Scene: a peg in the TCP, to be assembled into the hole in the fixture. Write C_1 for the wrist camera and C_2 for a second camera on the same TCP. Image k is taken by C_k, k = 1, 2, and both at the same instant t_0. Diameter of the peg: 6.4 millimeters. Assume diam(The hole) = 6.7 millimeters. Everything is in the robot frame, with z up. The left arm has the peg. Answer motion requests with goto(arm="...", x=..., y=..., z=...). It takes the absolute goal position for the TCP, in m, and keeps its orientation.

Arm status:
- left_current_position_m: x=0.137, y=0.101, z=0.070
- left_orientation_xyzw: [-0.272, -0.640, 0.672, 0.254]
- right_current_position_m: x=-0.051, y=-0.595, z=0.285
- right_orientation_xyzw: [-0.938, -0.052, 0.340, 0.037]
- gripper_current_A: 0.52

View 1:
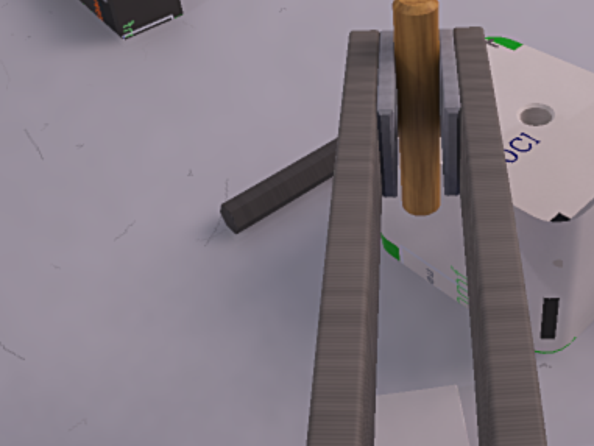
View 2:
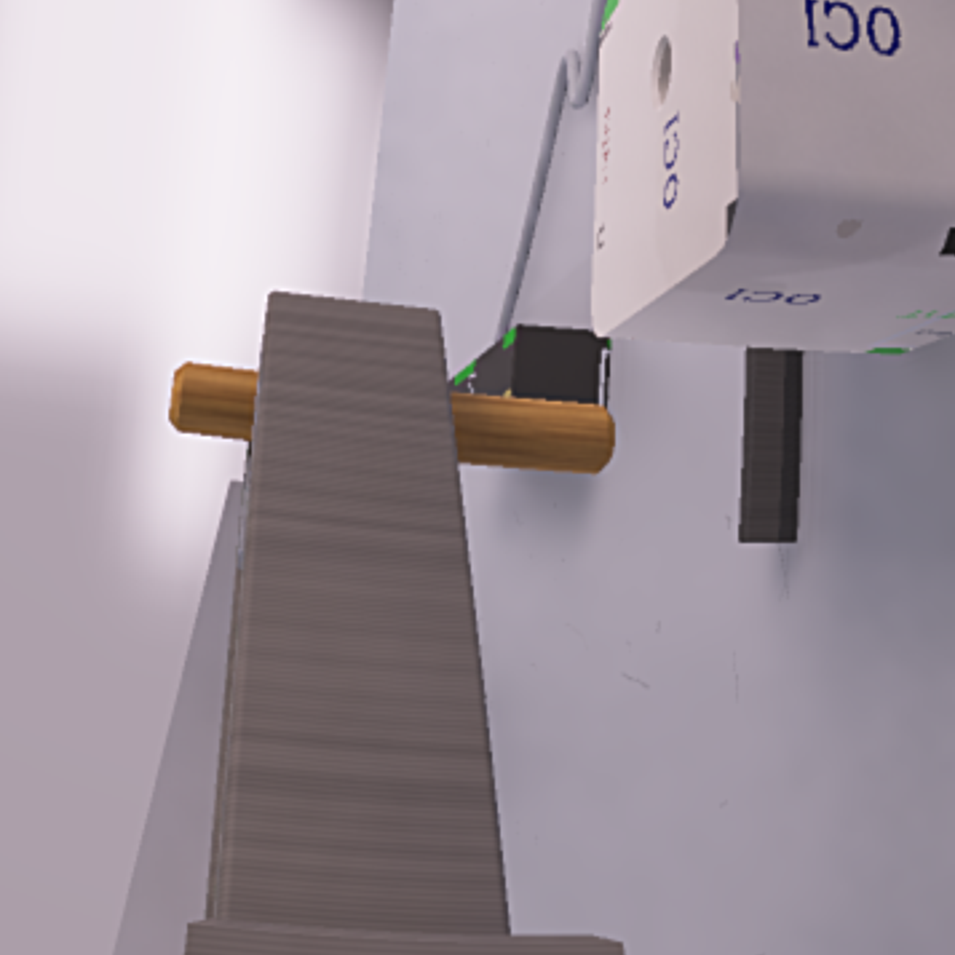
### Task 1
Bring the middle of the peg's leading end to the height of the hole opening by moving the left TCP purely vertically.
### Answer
goto(arm="left", x=0.137, y=0.101, z=0.064)
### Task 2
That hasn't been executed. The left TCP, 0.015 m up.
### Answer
goto(arm="left", x=0.137, y=0.101, z=0.085)
